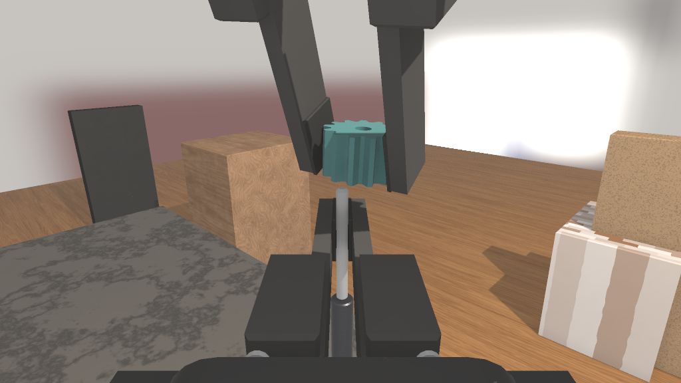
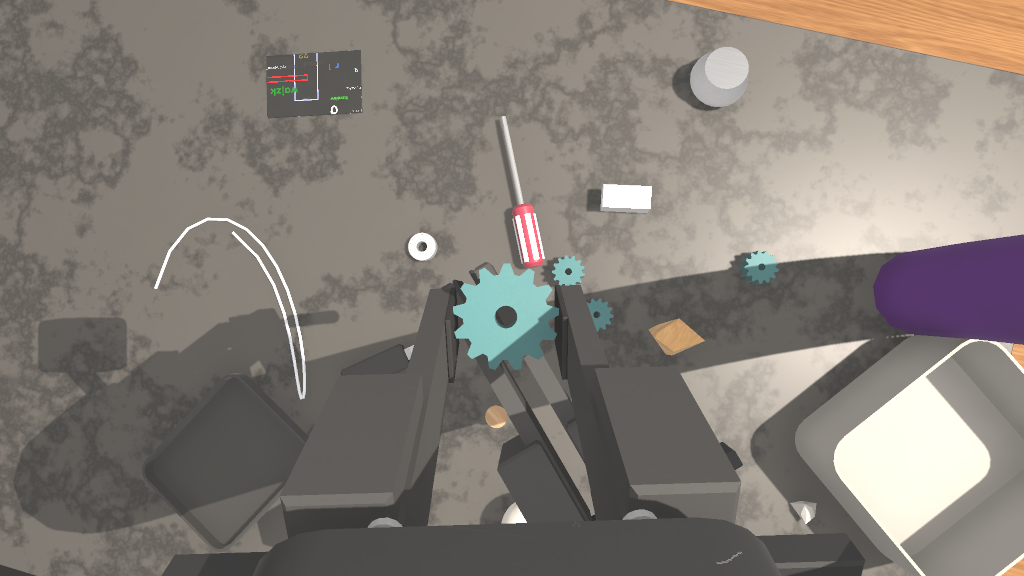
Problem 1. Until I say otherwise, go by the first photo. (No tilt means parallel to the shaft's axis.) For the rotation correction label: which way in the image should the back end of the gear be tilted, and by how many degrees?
Left, 2°
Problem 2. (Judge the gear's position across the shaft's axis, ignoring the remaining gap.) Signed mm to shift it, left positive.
7.1 mm
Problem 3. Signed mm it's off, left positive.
-7.1 mm
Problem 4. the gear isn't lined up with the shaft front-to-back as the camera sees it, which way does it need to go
back, away from the camera
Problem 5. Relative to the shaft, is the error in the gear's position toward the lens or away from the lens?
Toward the lens
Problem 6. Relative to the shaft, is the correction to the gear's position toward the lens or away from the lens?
Away from the lens
